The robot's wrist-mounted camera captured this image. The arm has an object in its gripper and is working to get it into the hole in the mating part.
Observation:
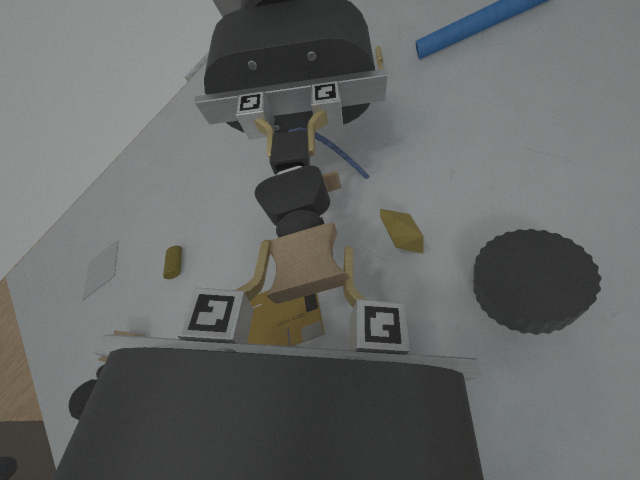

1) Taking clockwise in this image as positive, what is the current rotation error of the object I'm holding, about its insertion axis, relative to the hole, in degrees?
-6°

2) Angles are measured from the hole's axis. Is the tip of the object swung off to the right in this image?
No.

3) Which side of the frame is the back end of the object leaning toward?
Right

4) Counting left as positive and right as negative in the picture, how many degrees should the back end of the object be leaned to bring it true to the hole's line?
9°

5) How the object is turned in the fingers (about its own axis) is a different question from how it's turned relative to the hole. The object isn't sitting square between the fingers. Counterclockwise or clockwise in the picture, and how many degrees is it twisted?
Counterclockwise, 17°

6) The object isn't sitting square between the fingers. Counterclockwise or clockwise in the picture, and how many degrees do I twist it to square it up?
Clockwise, 17°

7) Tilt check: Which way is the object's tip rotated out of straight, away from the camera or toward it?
The tip is rotated 3° away from the camera.

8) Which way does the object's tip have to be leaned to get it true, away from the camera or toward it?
Toward
